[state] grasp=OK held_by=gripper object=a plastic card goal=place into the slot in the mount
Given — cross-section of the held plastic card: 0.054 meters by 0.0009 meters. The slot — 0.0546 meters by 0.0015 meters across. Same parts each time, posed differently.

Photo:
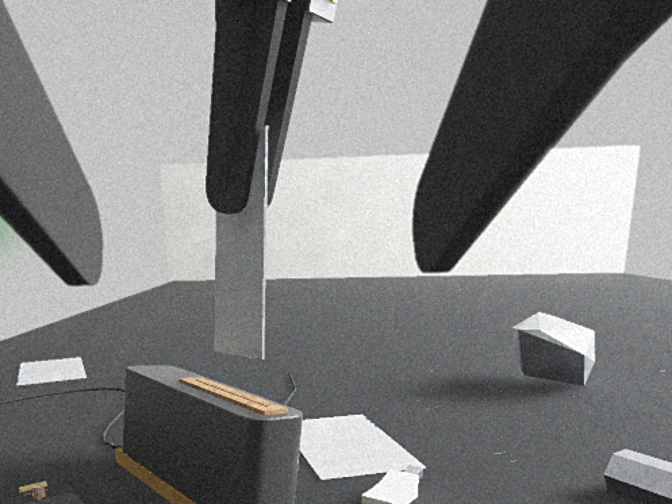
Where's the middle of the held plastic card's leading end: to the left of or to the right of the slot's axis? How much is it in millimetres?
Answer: Right, 2.3 mm
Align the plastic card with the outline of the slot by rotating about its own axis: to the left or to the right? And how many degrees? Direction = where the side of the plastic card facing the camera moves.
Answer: Right, 13°
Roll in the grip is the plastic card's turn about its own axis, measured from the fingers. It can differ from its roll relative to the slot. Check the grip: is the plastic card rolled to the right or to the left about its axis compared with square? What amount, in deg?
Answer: Left, 28°
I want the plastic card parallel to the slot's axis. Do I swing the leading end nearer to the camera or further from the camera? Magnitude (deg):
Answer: Further, 5°

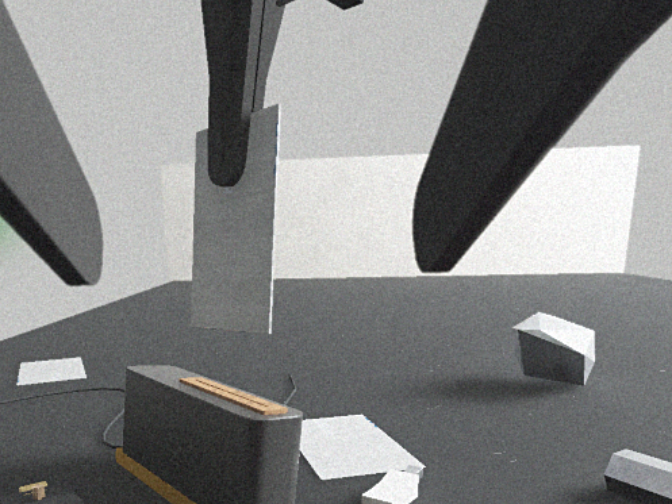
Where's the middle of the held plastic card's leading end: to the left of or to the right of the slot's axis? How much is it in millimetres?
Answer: Left, 2.3 mm
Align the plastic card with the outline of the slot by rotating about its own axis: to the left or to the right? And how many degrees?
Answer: Left, 4°
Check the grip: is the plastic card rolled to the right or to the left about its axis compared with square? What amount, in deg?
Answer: 0°
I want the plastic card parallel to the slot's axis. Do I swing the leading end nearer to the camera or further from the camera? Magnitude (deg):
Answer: Further, 3°

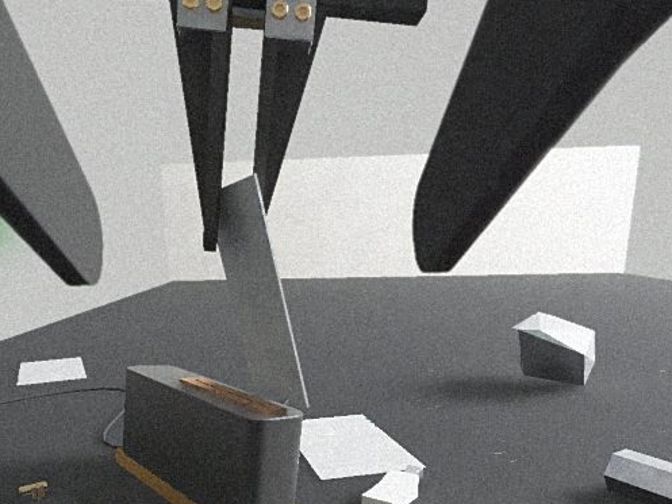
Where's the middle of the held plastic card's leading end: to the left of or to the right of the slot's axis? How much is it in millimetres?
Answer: Right, 21.0 mm
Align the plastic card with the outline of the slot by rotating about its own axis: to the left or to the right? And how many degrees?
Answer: Right, 13°
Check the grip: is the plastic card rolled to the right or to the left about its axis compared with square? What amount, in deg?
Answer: Right, 23°
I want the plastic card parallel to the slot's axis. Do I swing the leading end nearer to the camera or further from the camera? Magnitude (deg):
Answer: Nearer, 6°

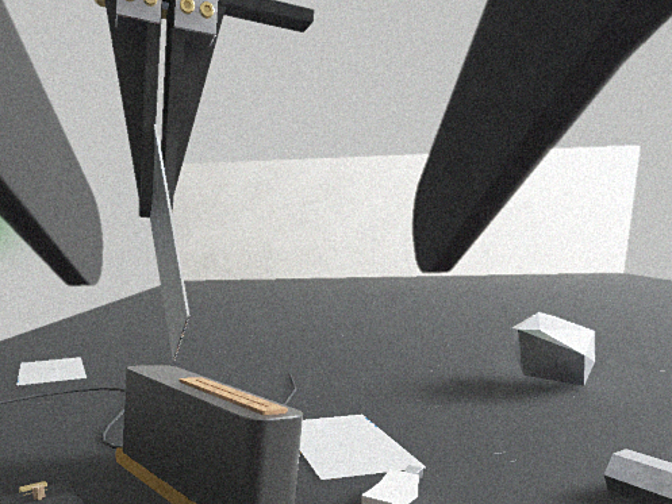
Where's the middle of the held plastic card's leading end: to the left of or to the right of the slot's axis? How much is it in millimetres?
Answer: Left, 21.6 mm
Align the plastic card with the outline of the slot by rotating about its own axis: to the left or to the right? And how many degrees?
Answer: Right, 21°
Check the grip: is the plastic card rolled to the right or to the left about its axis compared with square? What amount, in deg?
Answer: Left, 2°
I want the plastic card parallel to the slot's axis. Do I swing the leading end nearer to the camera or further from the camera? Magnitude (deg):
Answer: Further, 26°

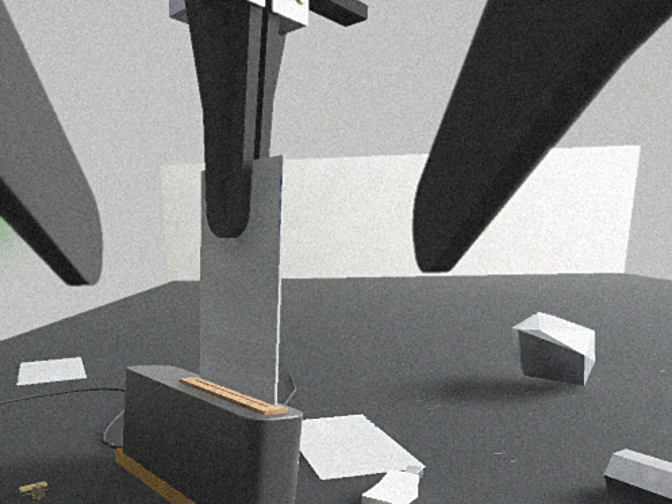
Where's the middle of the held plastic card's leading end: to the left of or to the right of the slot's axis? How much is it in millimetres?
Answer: Right, 2.5 mm
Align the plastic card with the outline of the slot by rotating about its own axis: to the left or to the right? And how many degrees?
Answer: Right, 1°
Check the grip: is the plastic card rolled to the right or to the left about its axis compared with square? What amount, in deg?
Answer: Left, 7°
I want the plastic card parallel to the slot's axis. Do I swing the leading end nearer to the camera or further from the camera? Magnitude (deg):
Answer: Nearer, 2°

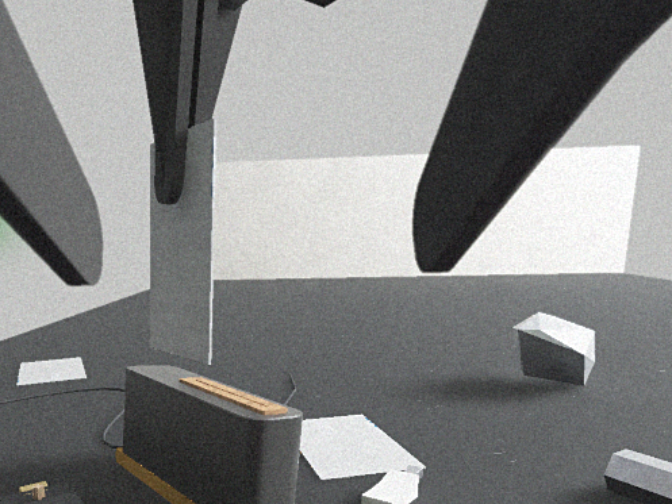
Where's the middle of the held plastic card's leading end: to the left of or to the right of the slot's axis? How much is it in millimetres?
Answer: Left, 22.0 mm
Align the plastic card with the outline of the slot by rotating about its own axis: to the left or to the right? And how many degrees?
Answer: Right, 3°
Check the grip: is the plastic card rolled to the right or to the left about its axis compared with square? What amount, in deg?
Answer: Right, 5°
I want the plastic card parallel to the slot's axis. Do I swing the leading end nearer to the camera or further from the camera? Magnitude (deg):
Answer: 0°
